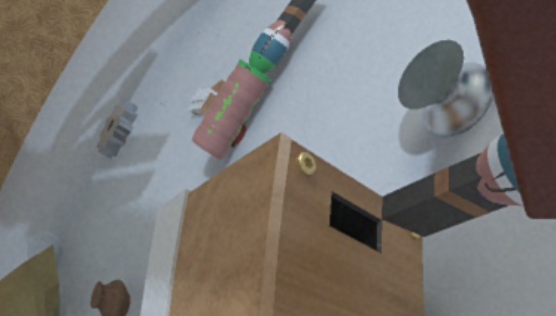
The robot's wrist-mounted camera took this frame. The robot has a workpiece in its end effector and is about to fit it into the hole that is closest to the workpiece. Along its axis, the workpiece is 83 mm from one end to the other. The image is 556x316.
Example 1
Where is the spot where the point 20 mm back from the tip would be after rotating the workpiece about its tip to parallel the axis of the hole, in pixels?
(485, 183)
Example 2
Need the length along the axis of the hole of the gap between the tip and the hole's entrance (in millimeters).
8.7 mm
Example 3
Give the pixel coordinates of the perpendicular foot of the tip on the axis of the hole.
(388, 208)
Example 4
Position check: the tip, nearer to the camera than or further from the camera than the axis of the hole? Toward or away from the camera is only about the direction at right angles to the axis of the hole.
Further
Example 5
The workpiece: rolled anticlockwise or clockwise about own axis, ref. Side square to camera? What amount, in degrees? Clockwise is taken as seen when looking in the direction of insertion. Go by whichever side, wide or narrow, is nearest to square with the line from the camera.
Clockwise, 33°
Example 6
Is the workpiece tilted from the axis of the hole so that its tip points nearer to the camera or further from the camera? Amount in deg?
Further, 6°
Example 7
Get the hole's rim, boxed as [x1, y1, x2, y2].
[331, 195, 379, 249]
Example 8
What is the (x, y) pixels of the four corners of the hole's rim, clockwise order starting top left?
(333, 195), (379, 221), (379, 249), (331, 224)
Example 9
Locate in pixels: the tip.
(402, 217)
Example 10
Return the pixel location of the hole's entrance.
(356, 223)
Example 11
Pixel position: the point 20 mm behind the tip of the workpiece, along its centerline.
(480, 186)
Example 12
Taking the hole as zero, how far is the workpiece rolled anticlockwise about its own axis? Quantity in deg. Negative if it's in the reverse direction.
3
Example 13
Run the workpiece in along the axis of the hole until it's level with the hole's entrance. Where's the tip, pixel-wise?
(370, 231)
